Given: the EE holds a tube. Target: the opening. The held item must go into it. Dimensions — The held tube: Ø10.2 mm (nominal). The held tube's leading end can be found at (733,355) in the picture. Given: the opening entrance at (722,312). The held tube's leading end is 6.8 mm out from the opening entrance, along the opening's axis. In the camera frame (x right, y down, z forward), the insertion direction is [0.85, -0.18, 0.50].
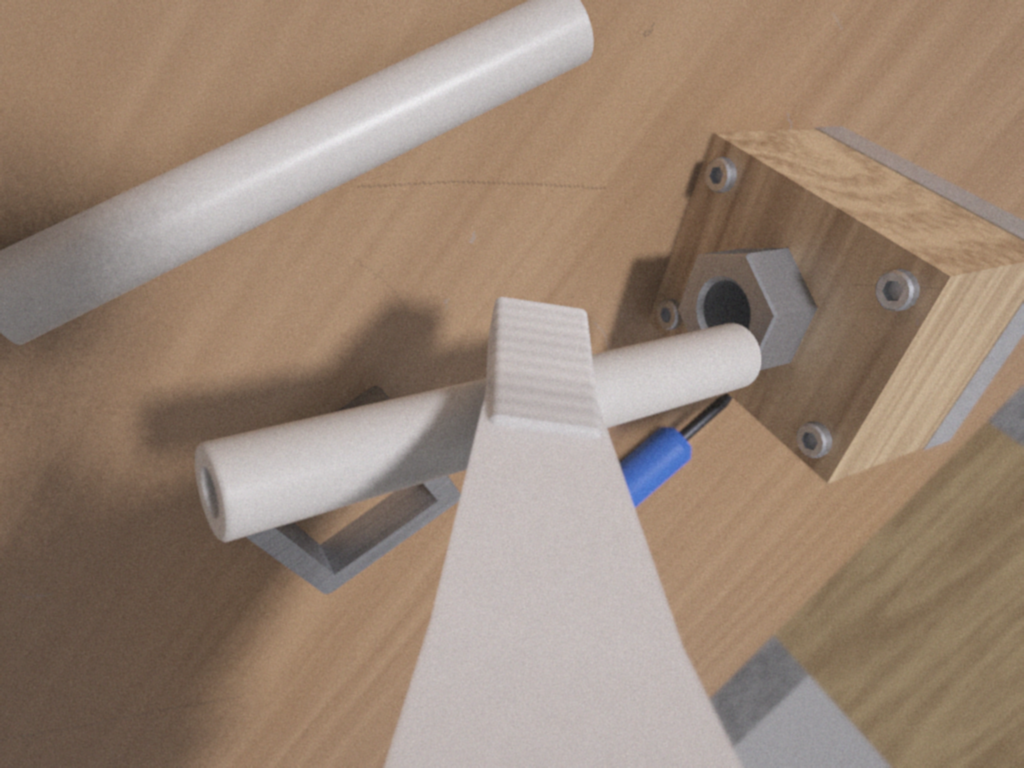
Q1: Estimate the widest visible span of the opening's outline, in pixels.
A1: 63 px
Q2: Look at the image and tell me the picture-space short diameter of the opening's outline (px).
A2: 46 px
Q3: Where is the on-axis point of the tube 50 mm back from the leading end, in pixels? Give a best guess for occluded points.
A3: (466,425)
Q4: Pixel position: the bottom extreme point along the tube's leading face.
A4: (740,387)
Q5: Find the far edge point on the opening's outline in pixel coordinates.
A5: (700,317)
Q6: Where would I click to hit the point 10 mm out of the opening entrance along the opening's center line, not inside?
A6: (678,320)
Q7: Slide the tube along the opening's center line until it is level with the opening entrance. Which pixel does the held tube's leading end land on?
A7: (763,348)
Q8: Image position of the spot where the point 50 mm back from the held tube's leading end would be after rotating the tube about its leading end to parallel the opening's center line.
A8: (451,420)
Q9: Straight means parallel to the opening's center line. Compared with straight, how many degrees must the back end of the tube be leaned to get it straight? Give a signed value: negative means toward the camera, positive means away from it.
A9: +4°
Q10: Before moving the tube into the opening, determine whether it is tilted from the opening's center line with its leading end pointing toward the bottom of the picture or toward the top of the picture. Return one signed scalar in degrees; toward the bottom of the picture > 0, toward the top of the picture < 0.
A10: -1
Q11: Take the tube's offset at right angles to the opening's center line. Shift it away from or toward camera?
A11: Away
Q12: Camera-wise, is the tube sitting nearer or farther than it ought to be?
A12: nearer
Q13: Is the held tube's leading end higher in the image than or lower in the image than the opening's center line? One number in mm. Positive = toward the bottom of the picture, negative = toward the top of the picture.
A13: 7.3
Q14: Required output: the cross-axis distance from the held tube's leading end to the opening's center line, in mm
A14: 10.1 mm
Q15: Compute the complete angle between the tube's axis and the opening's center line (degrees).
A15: 4°
